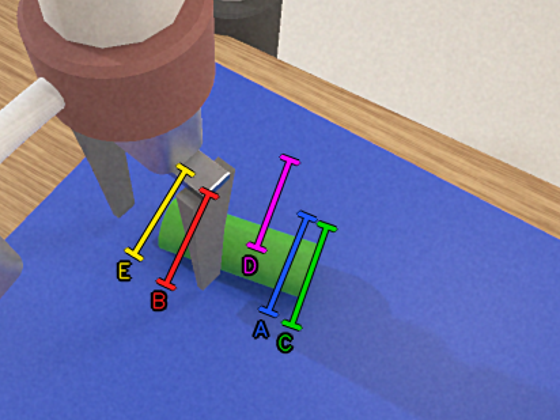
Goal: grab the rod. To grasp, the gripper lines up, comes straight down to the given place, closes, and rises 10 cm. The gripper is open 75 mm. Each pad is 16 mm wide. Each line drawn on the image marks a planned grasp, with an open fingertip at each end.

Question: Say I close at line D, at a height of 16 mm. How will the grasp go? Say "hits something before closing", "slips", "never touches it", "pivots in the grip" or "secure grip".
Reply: hits something before closing
